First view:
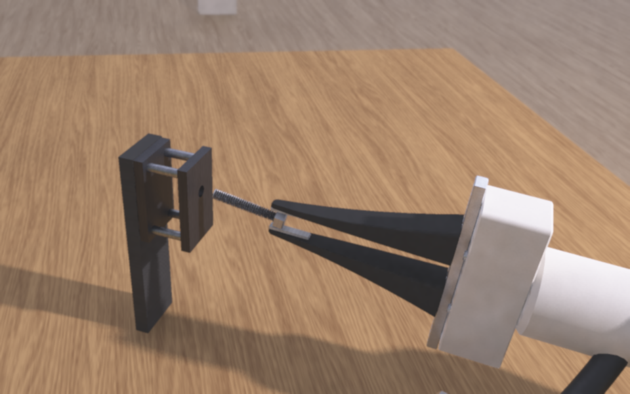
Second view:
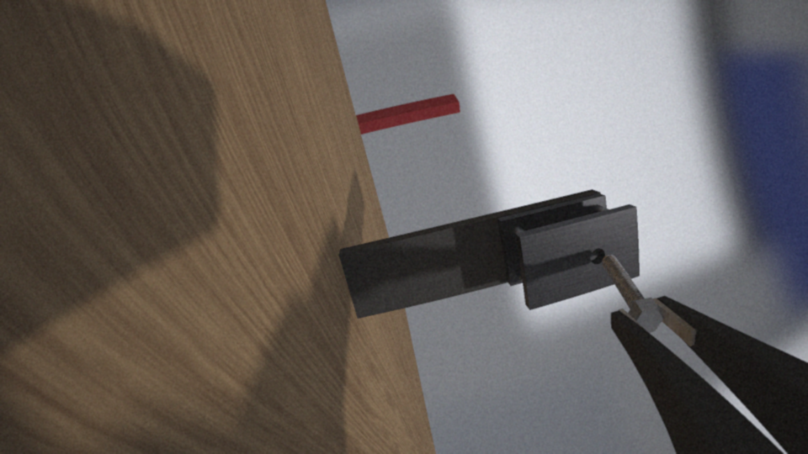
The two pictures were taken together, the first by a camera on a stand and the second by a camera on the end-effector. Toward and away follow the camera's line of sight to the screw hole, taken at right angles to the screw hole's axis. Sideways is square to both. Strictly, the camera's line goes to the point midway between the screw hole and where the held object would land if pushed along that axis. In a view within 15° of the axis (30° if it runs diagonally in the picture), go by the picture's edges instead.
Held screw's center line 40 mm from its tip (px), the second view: (647, 319)
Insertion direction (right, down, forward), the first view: [-0.95, -0.21, 0.22]
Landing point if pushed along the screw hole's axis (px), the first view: (200, 190)
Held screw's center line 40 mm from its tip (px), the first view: (283, 219)
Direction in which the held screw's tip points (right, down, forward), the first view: [-0.93, -0.35, 0.04]
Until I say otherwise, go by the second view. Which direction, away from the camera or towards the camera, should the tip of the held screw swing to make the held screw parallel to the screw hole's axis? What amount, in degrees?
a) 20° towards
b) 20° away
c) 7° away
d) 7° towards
d
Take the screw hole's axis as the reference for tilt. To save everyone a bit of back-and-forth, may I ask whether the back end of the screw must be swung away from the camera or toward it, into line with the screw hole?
Away
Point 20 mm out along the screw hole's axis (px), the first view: (235, 198)
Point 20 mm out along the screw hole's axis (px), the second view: (624, 273)
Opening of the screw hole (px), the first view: (201, 191)
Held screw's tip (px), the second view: (608, 261)
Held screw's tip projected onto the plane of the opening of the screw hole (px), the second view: (599, 254)
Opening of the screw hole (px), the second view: (597, 256)
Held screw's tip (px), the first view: (214, 193)
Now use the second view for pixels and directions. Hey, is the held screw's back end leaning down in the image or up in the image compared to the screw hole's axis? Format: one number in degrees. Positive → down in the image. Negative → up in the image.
12
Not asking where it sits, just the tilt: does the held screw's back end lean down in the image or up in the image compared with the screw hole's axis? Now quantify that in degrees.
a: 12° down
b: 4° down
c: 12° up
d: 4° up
a
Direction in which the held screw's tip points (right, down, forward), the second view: [0.14, -0.35, 0.93]
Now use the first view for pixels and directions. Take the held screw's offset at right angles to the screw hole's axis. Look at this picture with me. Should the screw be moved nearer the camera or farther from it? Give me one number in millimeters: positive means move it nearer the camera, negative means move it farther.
-0.7 mm
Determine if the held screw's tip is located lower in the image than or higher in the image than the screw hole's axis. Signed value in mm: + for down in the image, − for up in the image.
-0.3
